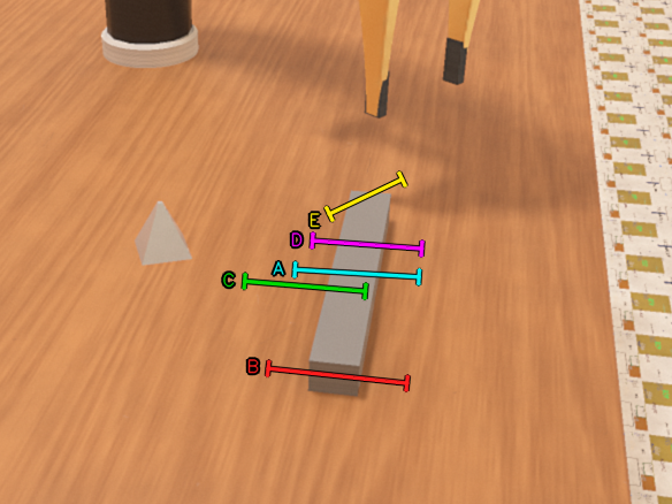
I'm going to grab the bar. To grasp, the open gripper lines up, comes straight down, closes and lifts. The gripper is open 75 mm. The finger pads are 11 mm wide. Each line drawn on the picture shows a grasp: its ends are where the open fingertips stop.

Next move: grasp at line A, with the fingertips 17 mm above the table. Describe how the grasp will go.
It's held firmly, and lifts cleanly.
